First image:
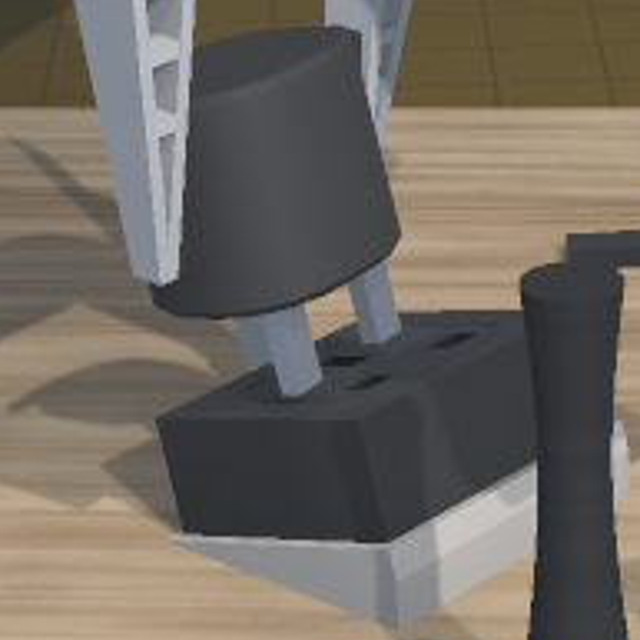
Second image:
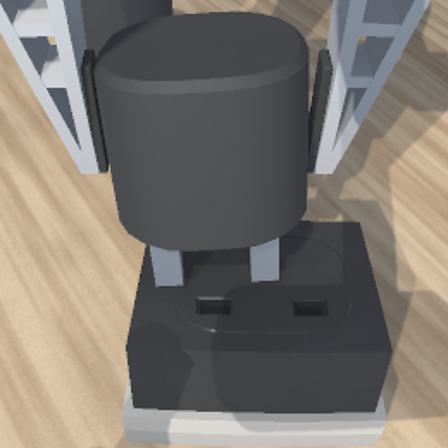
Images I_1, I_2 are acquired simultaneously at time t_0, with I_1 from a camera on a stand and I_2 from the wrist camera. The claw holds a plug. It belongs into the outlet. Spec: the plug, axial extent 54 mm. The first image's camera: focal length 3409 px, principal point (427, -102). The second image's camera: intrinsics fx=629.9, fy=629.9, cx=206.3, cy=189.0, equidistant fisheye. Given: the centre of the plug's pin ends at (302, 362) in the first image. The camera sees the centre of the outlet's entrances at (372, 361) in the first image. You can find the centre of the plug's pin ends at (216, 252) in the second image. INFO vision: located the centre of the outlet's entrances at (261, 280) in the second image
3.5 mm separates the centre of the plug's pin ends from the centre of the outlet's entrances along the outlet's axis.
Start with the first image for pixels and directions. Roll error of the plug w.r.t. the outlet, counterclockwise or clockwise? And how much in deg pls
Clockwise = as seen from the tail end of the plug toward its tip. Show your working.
Across its tip, its midline runs from (253, 361) to (352, 364)
Matched to the outlet, that would run from (255, 360) to (350, 365)
So it's rolled about 2° counterclockwise
So: Counterclockwise, 2 deg
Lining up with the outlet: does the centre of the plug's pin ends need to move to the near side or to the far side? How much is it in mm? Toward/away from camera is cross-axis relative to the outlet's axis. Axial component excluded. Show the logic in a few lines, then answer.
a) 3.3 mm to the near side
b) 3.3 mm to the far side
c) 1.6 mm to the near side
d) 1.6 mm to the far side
The first image: tip at (302, 362), outlet at (372, 361)
The second image: tip at (216, 252), outlet at (261, 280)
Let g be the gap along the axis, d the offset away from the first image's camera, and s the offset to the right in the first image
s ≈ -11.9 mm
In the first image it looks 2.6 mm out along the axis: 0.97 g + 0.23 d = 2.6
In the second image it looks -11.3 mm across the axis (right is positive): 0.64 d + 0.77 s = -11.3
Solving: g = 3.5 mm, d = -3.3 mm
So: b
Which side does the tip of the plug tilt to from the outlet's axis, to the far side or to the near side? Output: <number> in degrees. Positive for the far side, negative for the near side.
5
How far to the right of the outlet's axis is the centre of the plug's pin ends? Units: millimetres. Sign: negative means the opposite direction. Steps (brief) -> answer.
Tip at (302, 362), outlet at (372, 361)
Gap along the axis ≈ 3.5 mm
Pushed straight in, it lands at (307, 382)
Its miss has a component of 68.6 px left
Scale that way ≈ 5.78 px/mm
Offset = 68.6 / 5.78 = 11.9 mm
So: -11.9
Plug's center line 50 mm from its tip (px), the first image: (231, 87)
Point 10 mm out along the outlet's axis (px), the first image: (359, 305)
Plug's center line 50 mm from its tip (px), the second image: (202, 61)
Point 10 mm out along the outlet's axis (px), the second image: (263, 247)
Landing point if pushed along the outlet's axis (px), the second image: (216, 264)
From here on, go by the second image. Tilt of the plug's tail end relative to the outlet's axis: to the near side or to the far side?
Near side
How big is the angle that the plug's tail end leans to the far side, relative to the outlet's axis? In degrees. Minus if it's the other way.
-3
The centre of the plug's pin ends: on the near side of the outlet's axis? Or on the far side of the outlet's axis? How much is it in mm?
Far side, 5.5 mm
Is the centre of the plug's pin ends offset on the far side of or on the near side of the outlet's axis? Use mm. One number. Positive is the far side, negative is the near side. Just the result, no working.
5.5
